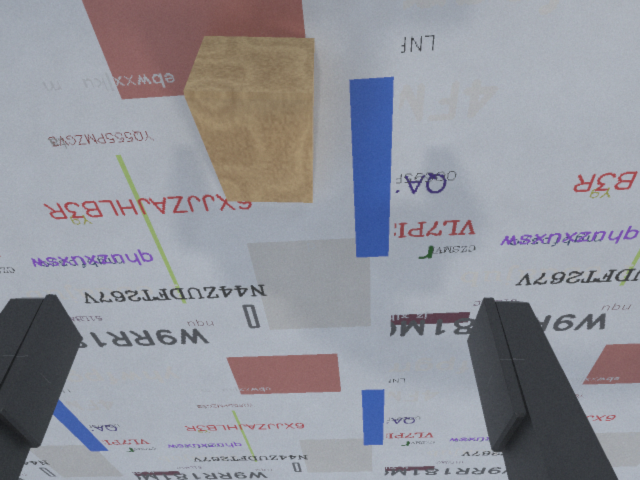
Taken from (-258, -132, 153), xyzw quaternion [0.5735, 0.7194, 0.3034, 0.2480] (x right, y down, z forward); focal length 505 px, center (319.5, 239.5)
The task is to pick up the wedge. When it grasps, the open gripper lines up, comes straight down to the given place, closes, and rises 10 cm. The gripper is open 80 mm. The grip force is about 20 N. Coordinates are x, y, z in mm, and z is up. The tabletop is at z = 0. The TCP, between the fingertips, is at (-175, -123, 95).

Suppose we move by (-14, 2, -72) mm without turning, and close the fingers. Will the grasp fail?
No.

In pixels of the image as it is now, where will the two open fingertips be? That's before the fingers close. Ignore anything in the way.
(162, 76) and (449, 77)

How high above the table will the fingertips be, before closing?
23 mm

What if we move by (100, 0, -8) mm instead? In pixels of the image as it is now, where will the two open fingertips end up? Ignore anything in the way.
(115, 460) and (344, 462)

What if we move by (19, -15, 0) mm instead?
(12, 354) and (375, 357)

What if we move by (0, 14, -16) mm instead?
(162, 265) and (518, 267)

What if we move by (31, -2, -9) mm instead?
(88, 355) and (405, 358)

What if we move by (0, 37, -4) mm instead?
(259, 323) and (630, 326)

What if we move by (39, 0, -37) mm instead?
(130, 289) and (392, 291)

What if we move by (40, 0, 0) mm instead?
(91, 405) and (405, 407)

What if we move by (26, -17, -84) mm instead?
(115, 151) and (346, 152)
